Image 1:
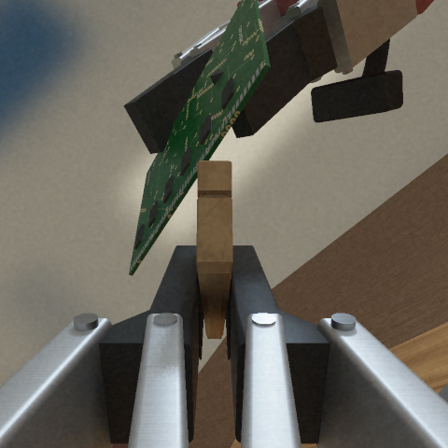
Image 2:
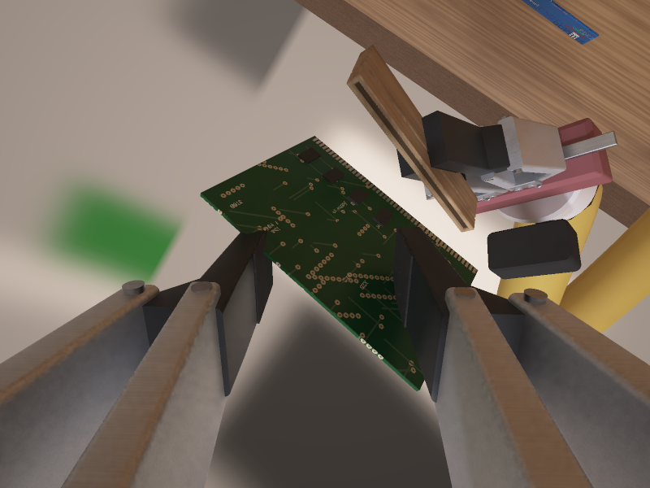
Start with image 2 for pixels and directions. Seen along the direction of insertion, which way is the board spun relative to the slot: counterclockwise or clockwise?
It's spun counterclockwise.
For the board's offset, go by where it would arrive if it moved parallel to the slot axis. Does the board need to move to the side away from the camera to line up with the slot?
No
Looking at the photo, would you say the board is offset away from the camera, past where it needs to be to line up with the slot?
Yes
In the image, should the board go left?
No
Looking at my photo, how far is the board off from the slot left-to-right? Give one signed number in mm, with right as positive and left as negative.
-7.6 mm
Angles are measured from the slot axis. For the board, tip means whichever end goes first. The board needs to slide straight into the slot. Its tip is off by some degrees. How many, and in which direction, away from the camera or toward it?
19 degrees, away from the camera.
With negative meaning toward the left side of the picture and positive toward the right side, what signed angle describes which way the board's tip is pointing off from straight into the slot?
+16°
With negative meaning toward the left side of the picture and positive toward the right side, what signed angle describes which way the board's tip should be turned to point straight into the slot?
-16°
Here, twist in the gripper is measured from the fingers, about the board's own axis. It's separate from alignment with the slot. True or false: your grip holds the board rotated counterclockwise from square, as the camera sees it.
False
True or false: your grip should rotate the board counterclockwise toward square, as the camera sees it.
True
